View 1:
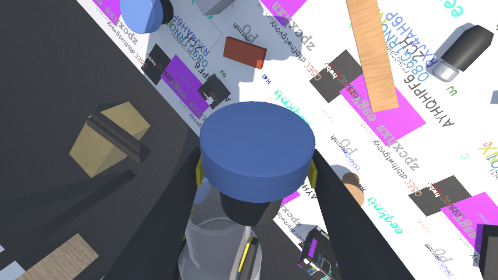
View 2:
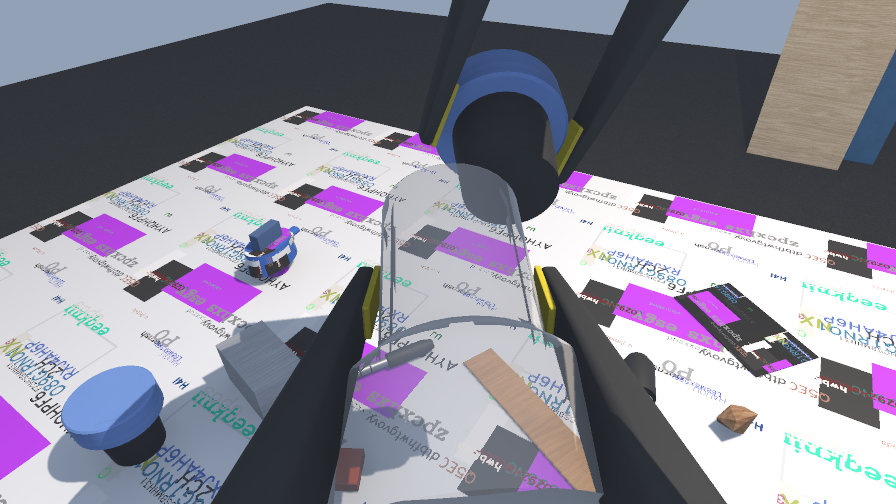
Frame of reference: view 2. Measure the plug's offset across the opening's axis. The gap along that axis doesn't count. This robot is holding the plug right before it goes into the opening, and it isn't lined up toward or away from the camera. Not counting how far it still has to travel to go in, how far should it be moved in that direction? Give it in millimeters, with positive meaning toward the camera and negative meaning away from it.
+4.9 mm
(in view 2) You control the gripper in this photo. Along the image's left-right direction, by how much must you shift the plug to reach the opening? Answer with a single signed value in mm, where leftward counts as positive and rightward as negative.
+19.0 mm
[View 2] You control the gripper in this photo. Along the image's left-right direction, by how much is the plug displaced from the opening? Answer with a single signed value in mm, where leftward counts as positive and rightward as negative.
-19.0 mm
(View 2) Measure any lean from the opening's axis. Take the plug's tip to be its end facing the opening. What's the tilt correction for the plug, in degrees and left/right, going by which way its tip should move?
2° right
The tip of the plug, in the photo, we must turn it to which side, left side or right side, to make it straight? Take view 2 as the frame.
right
